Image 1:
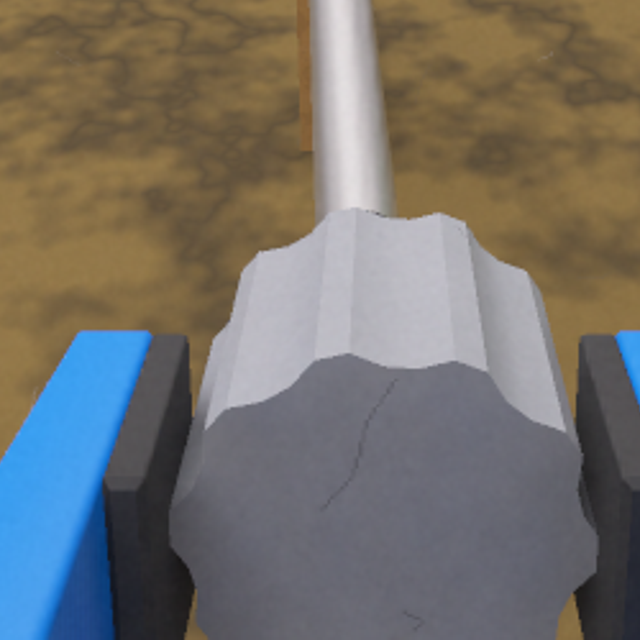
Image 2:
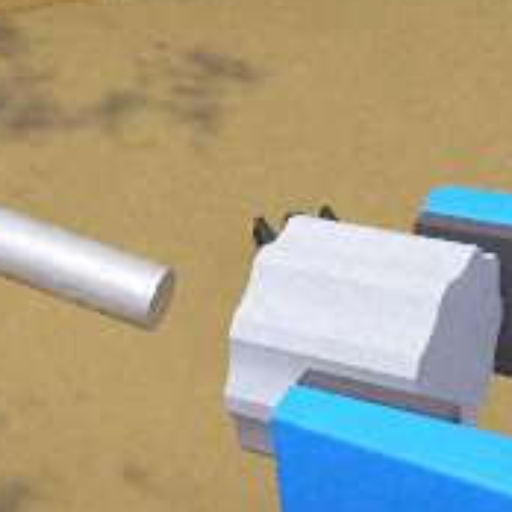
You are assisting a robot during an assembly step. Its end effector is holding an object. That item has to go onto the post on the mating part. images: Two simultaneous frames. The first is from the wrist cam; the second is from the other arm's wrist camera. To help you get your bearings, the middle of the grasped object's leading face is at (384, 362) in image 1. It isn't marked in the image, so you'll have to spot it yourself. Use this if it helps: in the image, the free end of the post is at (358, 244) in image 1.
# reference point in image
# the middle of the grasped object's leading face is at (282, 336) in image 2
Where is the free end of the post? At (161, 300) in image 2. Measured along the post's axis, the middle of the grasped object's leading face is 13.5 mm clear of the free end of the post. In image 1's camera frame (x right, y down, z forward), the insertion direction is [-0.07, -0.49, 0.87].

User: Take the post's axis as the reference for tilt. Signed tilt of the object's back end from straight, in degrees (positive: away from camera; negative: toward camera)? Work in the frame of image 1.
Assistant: -13°

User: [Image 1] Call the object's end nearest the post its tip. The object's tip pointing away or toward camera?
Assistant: away

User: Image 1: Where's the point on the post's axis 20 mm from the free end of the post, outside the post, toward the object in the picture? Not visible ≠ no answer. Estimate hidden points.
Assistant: (373, 432)

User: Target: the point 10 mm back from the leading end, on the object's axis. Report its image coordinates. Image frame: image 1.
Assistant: (384, 446)

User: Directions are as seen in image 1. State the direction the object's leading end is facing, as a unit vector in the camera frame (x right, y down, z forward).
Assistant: [0.00, -0.28, 0.96]

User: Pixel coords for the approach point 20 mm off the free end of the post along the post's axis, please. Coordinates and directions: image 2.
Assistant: (335, 364)

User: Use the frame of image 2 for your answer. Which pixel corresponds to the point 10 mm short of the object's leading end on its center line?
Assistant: (371, 356)

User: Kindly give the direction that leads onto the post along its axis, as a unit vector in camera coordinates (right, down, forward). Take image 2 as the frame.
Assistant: [-0.88, -0.36, 0.29]

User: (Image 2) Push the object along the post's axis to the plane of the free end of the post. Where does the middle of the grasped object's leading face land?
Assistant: (166, 293)

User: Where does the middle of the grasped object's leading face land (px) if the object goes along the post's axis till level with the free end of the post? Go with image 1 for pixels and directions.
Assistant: (373, 243)

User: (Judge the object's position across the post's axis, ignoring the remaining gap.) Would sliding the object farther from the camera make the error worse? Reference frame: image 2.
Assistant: Yes
